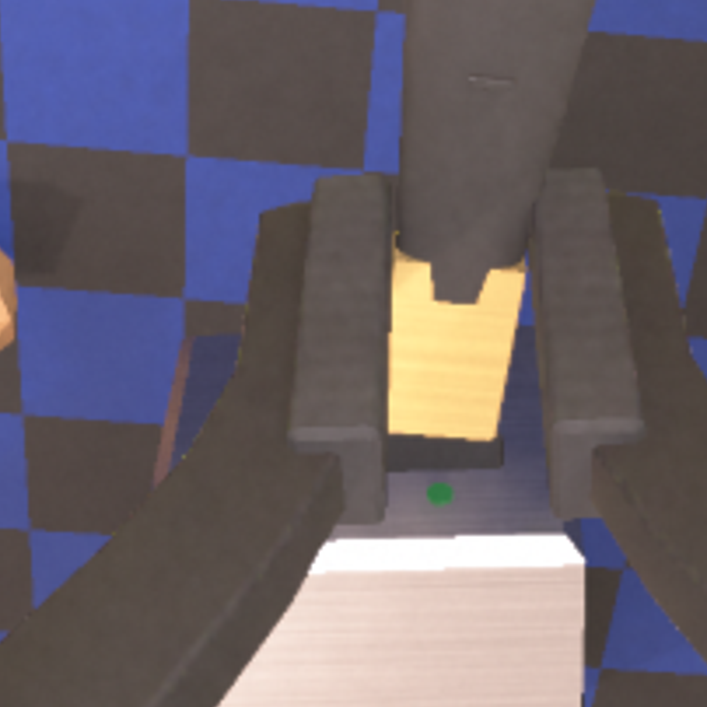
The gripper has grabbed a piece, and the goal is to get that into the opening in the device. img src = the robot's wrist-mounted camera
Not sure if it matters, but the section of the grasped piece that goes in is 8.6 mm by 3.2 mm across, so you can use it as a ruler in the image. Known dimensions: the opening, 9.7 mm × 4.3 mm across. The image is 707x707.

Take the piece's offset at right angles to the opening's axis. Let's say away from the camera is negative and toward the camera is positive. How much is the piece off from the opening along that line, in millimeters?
+5.1 mm

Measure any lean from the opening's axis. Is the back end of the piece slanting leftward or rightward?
It slants rightward.

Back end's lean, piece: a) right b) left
a

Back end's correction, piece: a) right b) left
b

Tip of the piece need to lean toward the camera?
Yes

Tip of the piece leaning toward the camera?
No
